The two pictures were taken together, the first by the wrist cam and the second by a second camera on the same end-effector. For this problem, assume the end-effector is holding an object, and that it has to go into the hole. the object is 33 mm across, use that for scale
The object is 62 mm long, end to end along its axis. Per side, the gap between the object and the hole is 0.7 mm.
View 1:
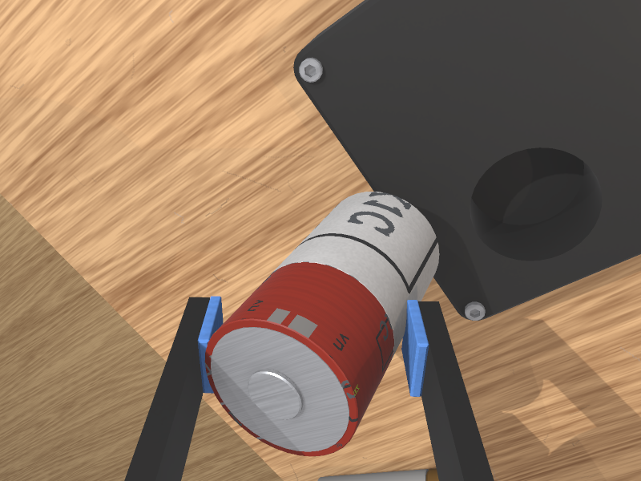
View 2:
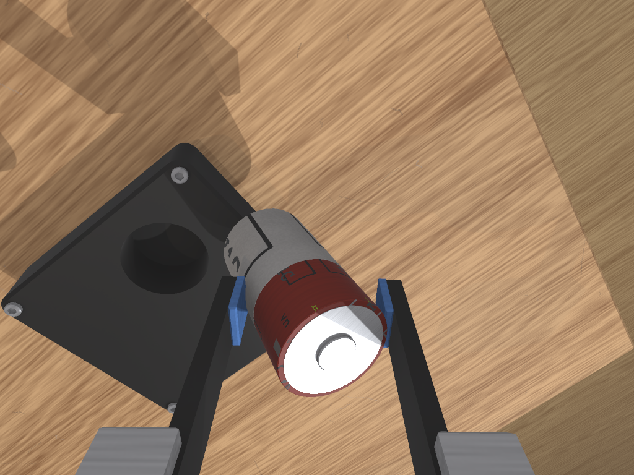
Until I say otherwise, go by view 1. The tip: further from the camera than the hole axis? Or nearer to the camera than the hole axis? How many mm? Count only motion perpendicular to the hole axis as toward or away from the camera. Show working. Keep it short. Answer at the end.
View 1: tip at x=380, y=246, hole at x=534, y=207
View 2: tip at x=266, y=247, hole at x=165, y=260
Let g be the gap along the axis, d the offset away from view 1's camera, and s the offset to the right in view 1
s ≈ -41.8 mm
In view 1 it looks -2.0 mm out along the axis: 0.45 g + 0.86 d + 0.24 s = -2.0
In view 2 it looks -12.9 mm out along the axis: 0.54 g - 0.72 d + 0.43 s = -12.9
Solving: g = 12.9 mm, d = 2.6 mm
Final answer: 2.6 mm further

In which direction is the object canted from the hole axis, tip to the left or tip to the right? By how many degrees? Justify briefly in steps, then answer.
Tip at x=380, y=246
50 mm back along its center line: x=301, y=357
If it were straight, that would be at x=357, y=368
The difference has a component of 55.8 px to the left
At about 4.79 px/mm, that's 55.8 / 4.79 = 11.6 mm
Its rear end leans asin(11.6 / 50) = 13° that way, so its tip points to the right
Final answer: 13° right

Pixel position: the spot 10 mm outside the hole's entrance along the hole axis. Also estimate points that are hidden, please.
x=539, y=223

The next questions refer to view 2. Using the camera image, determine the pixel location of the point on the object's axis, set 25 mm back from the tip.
x=288, y=281

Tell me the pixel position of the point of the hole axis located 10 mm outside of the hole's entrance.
x=162, y=273

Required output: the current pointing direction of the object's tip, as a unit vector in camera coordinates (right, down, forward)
[-0.41, -0.44, 0.80]

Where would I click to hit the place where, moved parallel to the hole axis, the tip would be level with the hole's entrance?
x=263, y=231

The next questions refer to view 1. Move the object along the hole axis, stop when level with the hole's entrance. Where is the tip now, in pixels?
x=384, y=224

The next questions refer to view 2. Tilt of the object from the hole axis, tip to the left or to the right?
left

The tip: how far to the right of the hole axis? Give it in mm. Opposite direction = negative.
38.6
